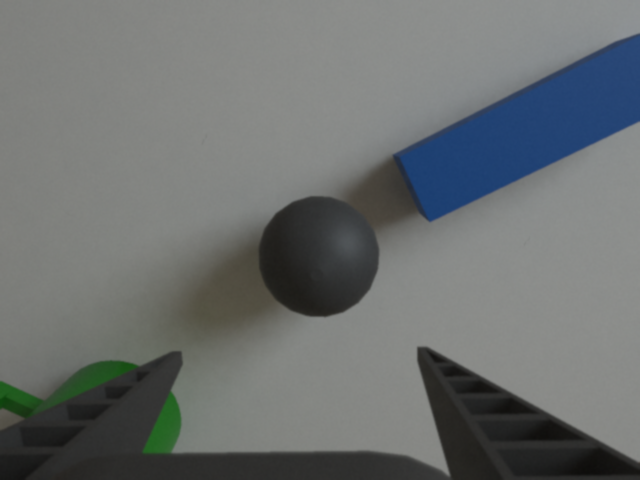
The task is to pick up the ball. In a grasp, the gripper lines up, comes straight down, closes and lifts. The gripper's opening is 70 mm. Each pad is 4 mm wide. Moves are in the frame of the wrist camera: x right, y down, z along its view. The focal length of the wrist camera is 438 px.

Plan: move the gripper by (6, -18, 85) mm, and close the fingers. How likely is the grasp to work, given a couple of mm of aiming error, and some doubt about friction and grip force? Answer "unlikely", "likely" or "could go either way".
could go either way

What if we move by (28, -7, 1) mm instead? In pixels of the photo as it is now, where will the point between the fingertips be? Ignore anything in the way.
(393, 332)

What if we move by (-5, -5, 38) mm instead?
(289, 316)

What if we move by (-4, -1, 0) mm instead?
(283, 352)

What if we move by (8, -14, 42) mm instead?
(324, 291)
